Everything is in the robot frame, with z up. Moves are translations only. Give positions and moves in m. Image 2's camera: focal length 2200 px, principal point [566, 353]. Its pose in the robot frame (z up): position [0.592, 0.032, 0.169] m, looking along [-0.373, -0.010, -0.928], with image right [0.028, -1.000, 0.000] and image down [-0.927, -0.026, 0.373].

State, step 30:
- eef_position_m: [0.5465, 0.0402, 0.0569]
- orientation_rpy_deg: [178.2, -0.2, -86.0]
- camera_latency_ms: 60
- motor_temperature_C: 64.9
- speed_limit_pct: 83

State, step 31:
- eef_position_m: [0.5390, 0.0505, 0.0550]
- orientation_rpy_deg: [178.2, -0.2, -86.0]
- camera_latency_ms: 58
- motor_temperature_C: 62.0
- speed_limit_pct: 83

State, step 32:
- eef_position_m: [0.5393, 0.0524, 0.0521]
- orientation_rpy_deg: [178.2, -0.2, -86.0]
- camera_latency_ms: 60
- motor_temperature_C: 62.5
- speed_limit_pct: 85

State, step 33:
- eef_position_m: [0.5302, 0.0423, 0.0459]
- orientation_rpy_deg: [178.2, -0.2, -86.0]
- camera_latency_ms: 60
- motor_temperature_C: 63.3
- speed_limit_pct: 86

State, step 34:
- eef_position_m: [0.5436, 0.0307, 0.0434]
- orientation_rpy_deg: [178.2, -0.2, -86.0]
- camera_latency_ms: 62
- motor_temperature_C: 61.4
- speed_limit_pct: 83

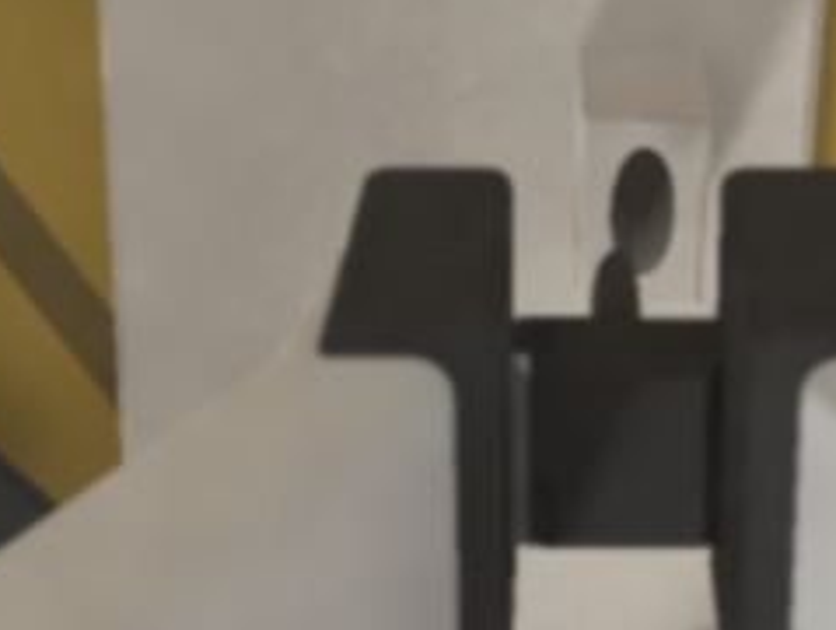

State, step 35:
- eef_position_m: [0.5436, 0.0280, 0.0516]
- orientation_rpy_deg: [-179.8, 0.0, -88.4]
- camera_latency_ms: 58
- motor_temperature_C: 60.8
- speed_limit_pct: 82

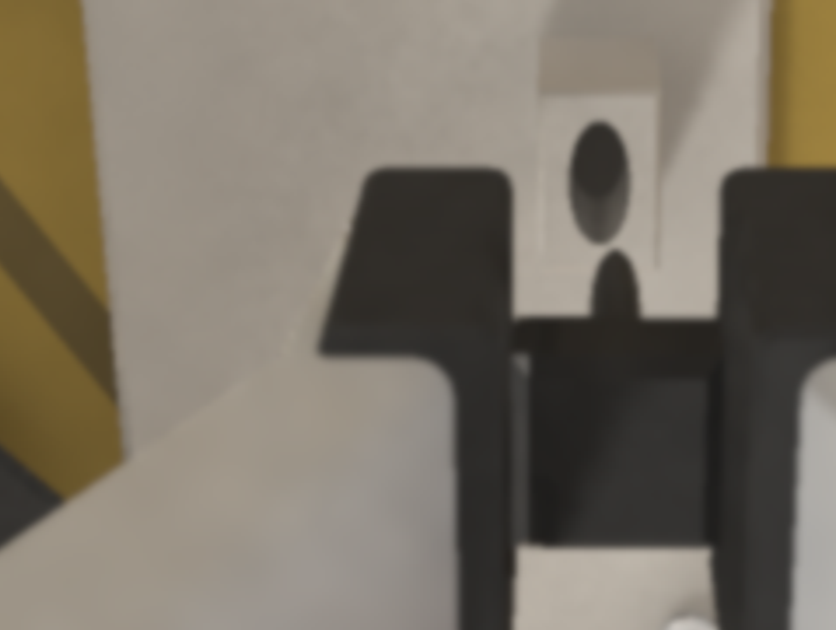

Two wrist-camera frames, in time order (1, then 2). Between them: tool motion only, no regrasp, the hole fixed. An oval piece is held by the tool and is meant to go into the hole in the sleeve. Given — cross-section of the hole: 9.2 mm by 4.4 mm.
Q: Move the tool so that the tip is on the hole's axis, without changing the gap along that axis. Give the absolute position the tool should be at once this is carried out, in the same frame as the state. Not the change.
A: [0.5466, 0.0289, 0.0516]
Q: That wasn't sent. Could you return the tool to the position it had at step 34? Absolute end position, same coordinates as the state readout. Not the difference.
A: [0.5436, 0.0307, 0.0434]
